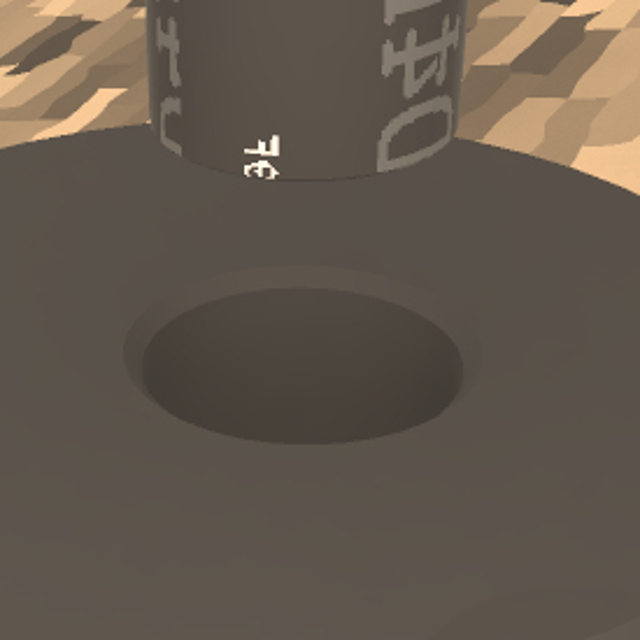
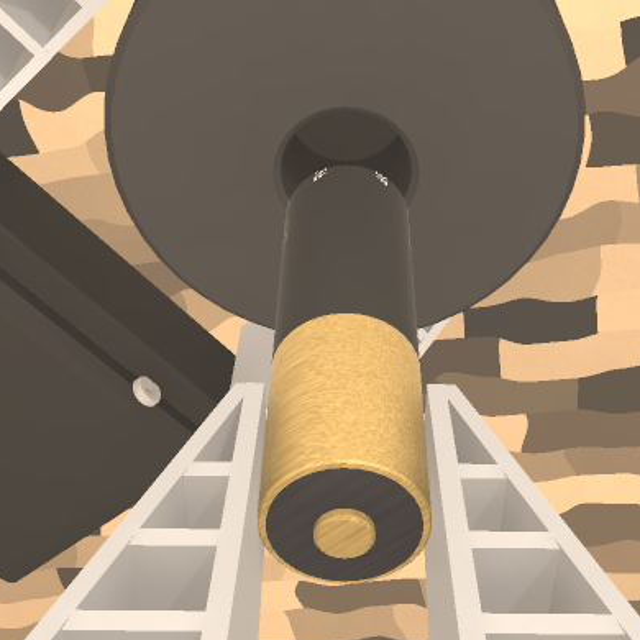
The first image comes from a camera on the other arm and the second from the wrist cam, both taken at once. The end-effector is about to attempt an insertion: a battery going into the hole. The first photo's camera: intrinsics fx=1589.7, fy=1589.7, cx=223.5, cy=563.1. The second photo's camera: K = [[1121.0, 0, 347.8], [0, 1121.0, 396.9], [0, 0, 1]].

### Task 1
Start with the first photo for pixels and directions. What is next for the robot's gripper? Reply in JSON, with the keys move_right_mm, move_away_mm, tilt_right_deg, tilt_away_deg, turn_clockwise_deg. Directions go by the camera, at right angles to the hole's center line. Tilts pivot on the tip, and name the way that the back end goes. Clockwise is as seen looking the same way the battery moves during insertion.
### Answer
{"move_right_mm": 0.2, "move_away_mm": -0.4, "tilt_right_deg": 0, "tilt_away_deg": 0, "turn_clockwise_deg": 0}
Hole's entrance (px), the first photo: (302, 347)
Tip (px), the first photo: (303, 124)
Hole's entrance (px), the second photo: (346, 175)
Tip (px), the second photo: (347, 219)
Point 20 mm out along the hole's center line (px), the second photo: (345, 261)
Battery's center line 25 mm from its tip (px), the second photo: (346, 346)
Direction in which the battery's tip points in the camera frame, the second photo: [0.00, -0.63, 0.78]
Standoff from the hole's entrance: 11.6 mm
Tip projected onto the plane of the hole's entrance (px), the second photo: (347, 172)
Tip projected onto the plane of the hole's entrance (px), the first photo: (298, 343)
